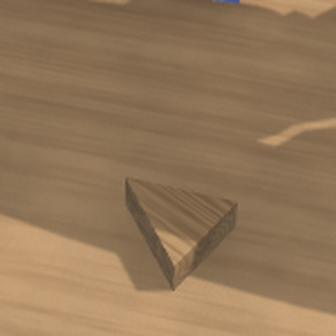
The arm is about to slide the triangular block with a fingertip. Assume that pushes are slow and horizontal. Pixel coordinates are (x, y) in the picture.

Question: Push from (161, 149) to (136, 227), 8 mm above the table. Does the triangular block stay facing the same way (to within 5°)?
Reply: No
